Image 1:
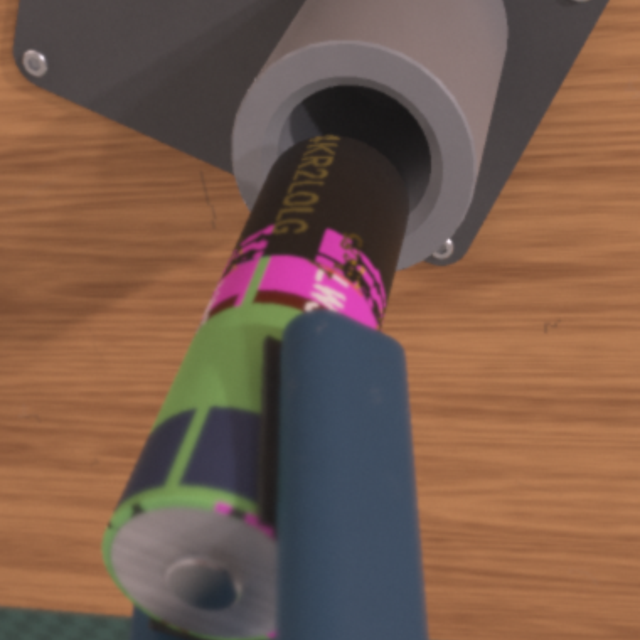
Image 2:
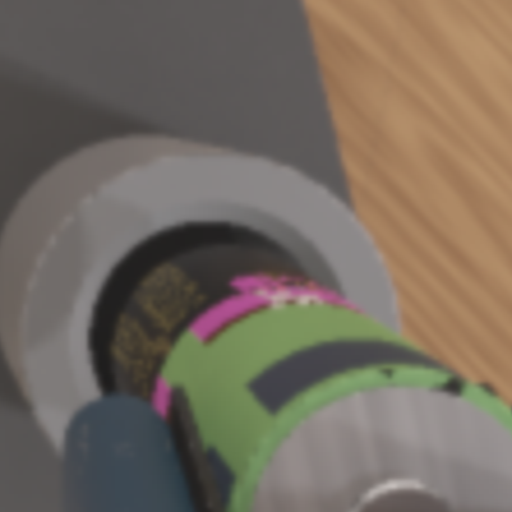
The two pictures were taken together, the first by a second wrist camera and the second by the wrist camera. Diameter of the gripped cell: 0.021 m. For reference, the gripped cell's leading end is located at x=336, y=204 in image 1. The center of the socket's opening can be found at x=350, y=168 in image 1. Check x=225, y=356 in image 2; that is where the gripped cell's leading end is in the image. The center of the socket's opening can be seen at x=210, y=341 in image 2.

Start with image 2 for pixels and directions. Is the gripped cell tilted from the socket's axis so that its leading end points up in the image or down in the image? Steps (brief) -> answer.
Leading end at x=225, y=356
50 mm back along its center line: x=334, y=468
If it were straight, that would be at x=335, y=445
The difference has a component of 23.9 px down in the image
At about 13.97 px/mm, that's 23.9 / 13.97 = 1.7 mm
Its tail end leans asin(1.7 / 50) = 2° that way, so its leading end points up in the image
So: Up

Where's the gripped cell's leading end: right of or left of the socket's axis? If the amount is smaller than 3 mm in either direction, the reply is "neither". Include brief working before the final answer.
Leading end at x=225, y=356, socket at x=210, y=341
Gap along the axis ≈ 10.4 mm
Pushed straight in, it lands at x=208, y=343
Its miss has a component of 2.5 px left
Scale that way ≈ 10.27 px/mm
Offset = 2.5 / 10.27 = 0.2 mm
So: neither

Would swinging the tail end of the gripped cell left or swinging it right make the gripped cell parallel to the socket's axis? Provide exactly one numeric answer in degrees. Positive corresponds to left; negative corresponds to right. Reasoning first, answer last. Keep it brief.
Leading end at x=225, y=356
50 mm back along its center line: x=334, y=468
If it were straight, that would be at x=335, y=445
The difference has a component of 1.0 px left
At about 14.08 px/mm, that's 1.0 / 14.08 = 0.1 mm
Its tail end leans asin(0.1 / 50) = 0° that way
So: 0

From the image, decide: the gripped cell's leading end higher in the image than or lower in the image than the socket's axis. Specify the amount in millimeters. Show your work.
Leading end at x=225, y=356, socket at x=210, y=341
Gap along the axis ≈ 10.4 mm
Pushed straight in, it lands at x=208, y=343
Its miss has a component of 1.3 px down in the image
Scale that way ≈ 10.21 px/mm
Offset = 1.3 / 10.21 = 0.1 mm
So: Lower, 0.1 mm

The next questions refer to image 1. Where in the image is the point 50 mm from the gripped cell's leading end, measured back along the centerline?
x=254, y=437

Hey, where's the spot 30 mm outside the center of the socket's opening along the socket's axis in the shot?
x=305, y=276

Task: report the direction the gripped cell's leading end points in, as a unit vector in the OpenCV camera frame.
[0.20, -0.70, 0.69]

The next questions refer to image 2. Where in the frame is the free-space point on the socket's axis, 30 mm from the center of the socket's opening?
x=264, y=384

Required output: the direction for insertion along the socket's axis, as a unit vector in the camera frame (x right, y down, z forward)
[0.01, -0.04, 1.00]

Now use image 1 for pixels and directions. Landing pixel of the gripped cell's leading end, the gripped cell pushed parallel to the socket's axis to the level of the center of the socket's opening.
x=350, y=170

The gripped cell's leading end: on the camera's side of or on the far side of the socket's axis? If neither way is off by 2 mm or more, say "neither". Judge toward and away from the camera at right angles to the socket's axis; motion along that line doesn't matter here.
neither
